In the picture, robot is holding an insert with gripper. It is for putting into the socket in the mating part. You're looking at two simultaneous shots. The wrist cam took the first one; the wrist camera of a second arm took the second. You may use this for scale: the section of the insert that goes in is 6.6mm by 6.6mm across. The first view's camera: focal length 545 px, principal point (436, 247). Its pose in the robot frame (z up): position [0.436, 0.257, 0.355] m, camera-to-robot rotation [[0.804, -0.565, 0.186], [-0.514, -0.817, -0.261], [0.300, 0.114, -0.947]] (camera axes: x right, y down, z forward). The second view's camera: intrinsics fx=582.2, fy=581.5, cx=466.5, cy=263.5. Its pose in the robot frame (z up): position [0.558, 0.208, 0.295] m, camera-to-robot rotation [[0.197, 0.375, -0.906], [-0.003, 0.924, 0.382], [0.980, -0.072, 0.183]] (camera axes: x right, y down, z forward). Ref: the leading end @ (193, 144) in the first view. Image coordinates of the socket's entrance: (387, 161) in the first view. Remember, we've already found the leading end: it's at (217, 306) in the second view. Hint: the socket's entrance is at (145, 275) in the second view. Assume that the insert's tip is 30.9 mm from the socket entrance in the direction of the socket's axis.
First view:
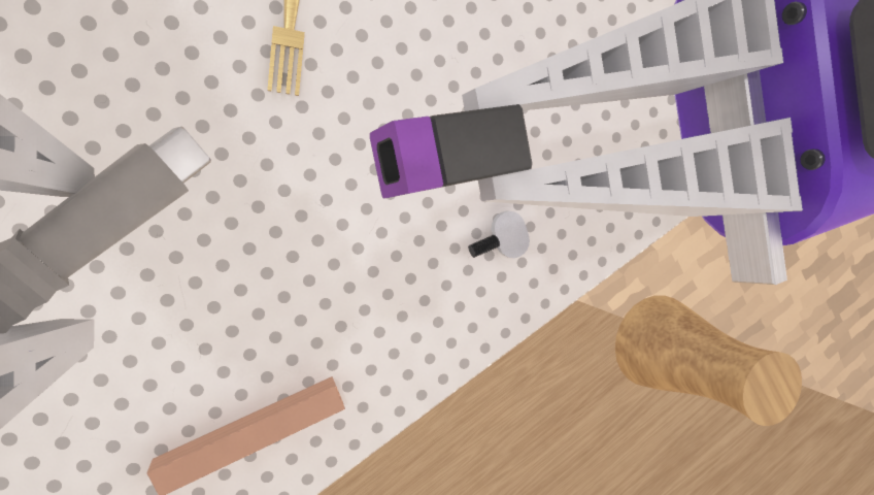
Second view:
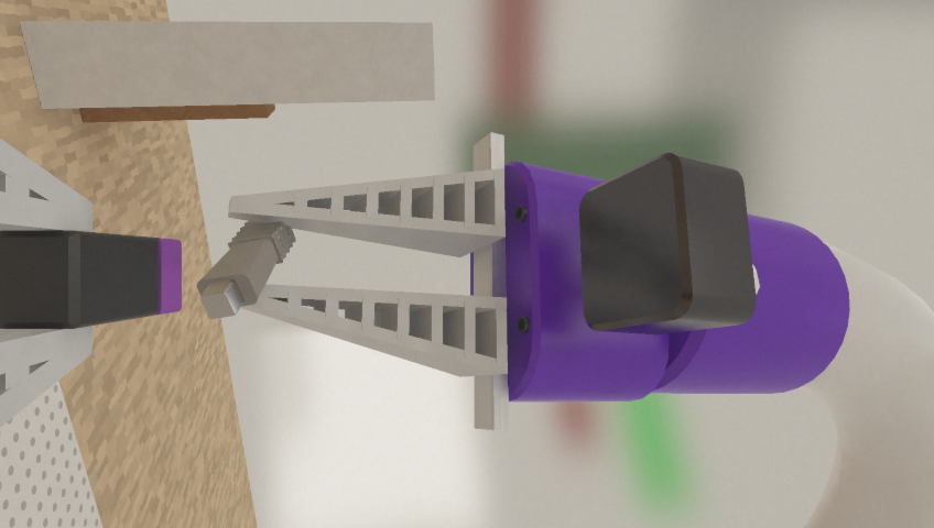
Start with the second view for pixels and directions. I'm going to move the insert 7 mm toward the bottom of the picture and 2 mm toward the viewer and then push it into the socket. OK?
No. That move goes the wrong way. Swing the insert's rear end 29° toward the bottom of the picture and 5° away from the viewer, pivoting on its leading end. Turn it 11° anticlockwise, as seen from its rear end. Move the insert 7 mm toward the top of the picture and 2 mm toward the viewer. Then push it straight in.

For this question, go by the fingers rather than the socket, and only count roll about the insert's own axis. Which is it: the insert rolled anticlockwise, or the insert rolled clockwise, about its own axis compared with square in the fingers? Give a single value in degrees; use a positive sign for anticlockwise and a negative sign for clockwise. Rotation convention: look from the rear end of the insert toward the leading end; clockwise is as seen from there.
-10

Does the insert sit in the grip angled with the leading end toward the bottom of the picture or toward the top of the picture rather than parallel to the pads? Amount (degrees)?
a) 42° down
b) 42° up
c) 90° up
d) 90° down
a

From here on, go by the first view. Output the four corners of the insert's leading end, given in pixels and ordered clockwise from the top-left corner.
(174, 127), (182, 125), (213, 161), (203, 161)

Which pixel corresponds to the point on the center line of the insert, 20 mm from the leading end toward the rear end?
(78, 229)

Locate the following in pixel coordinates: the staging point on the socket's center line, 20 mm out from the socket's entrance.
(276, 180)

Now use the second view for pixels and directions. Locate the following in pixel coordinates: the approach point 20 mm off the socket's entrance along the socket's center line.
(198, 273)

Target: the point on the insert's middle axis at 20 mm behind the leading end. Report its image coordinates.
(248, 263)

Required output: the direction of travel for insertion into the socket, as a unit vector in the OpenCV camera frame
[0.00, 0.00, -1.00]

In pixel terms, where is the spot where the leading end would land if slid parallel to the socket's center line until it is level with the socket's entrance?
(141, 319)

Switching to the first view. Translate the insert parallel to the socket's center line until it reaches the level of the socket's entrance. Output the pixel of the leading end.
(377, 120)

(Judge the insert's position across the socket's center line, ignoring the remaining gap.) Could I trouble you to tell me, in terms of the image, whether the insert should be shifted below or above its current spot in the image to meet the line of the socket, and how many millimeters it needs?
Below, 7 mm

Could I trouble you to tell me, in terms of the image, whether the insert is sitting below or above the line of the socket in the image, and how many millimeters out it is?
Above, 7 mm
